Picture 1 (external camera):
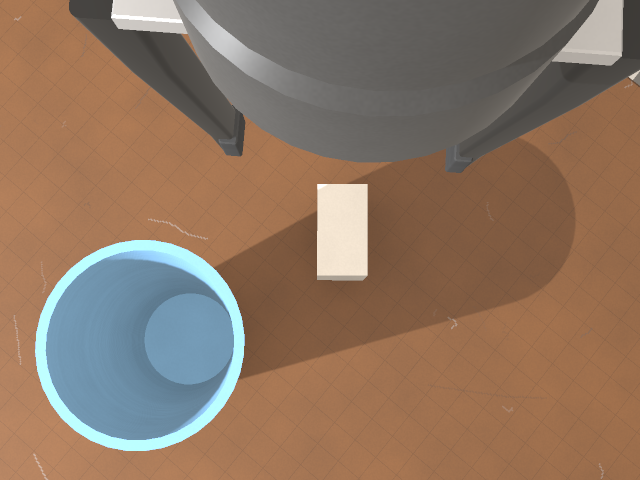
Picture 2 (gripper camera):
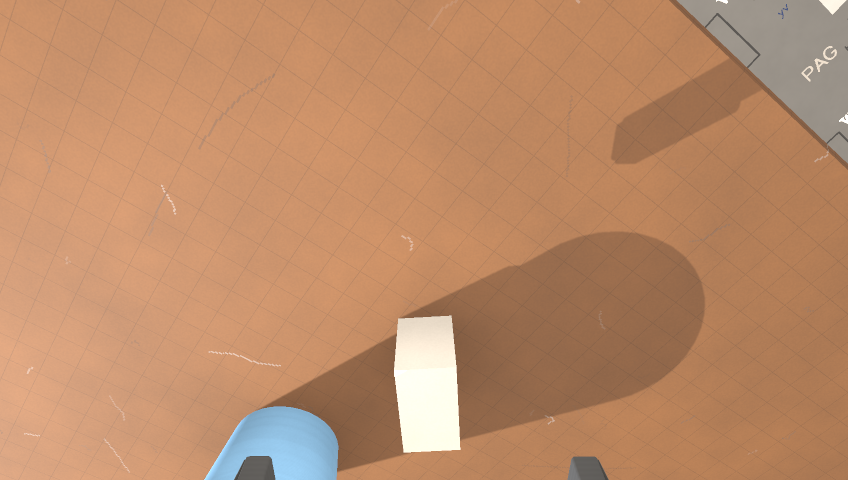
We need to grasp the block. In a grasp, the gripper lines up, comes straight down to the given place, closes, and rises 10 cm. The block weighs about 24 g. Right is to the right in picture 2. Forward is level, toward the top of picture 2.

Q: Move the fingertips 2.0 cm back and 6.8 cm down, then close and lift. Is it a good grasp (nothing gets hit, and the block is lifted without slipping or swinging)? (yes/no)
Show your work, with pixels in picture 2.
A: Open fingertips: (328, 361) and (515, 361)
Their height above the table: 0.9 cm
Way in: clear.
The fingers overlap it by 2.2 cm from their tips.
Width at the pads: 2.2 cm
Once gripped, the pads press on it head-on.
Weight: about 24 g
Center of mass: (428, 382), 0.5 cm horizontally from the middle of where it's gripped
The pads can hold that.
Answer: yes

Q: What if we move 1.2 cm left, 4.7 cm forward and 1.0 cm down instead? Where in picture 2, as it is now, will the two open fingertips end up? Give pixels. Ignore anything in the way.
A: (207, 298) and (528, 298)

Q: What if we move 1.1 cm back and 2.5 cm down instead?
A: (302, 430) and (541, 430)
